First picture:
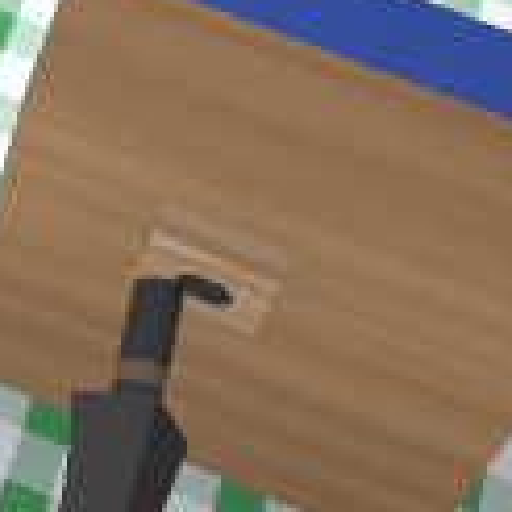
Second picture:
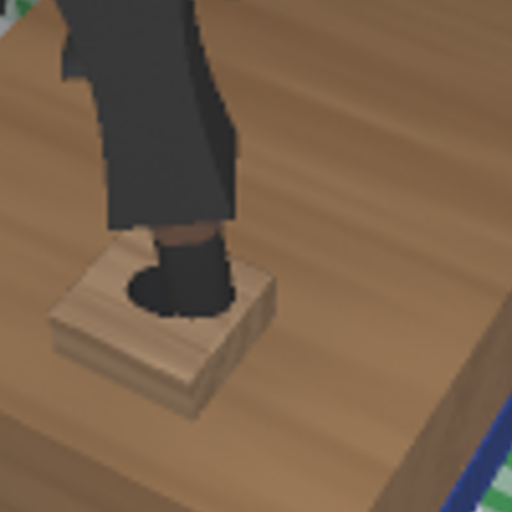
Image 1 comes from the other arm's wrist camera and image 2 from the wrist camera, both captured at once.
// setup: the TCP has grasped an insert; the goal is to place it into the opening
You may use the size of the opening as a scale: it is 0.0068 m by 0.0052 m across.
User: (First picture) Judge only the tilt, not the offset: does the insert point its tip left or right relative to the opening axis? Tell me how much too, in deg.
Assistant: left, 4°
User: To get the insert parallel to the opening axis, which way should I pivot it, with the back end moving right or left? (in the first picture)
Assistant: left
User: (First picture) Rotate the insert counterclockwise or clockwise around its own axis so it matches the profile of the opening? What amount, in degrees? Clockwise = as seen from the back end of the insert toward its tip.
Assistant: clockwise, 32°
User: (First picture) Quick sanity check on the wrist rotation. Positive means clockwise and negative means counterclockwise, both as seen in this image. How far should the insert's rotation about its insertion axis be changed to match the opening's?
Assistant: 32°
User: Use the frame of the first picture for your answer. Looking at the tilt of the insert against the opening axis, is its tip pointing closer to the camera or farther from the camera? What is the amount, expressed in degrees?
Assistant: farther, 2°
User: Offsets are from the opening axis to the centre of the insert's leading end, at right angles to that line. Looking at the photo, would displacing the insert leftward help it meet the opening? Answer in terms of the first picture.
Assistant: No
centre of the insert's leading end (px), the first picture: (159, 287)
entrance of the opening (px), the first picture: (203, 289)
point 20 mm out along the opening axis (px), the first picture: (155, 452)
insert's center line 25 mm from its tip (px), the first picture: (113, 496)
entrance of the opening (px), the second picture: (162, 291)
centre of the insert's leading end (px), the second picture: (202, 299)
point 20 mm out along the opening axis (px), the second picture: (142, 141)
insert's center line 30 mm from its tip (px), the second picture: (146, 61)
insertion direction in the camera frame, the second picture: [-0.05, 0.74, 0.67]
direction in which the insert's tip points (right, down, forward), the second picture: [0.03, 0.73, 0.68]
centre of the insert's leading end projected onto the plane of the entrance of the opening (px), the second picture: (204, 312)
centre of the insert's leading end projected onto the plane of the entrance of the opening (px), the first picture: (164, 272)
